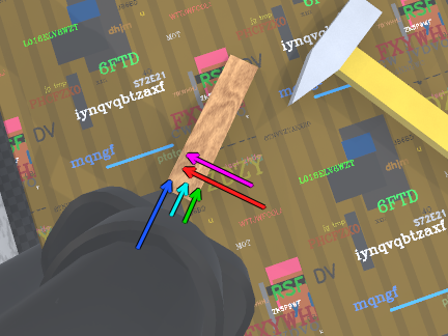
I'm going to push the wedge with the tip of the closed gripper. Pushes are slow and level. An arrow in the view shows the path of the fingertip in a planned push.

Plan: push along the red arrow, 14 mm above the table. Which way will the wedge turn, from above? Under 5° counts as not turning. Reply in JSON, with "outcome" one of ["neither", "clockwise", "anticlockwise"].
{"outcome": "clockwise"}
